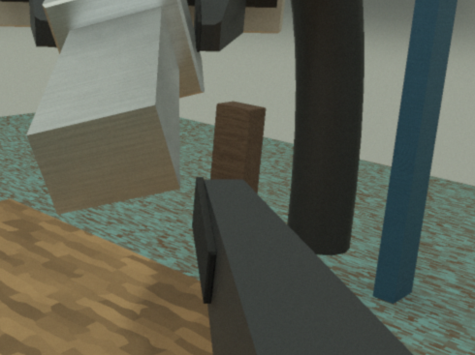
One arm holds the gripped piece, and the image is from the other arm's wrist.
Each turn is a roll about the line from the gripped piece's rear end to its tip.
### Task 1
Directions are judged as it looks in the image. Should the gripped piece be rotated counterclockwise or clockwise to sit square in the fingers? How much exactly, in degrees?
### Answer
clockwise, 17 degrees
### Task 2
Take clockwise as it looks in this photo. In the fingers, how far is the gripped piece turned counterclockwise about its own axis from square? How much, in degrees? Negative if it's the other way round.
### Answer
17
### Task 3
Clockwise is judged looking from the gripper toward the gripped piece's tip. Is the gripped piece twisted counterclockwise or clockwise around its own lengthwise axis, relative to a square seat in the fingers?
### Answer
clockwise
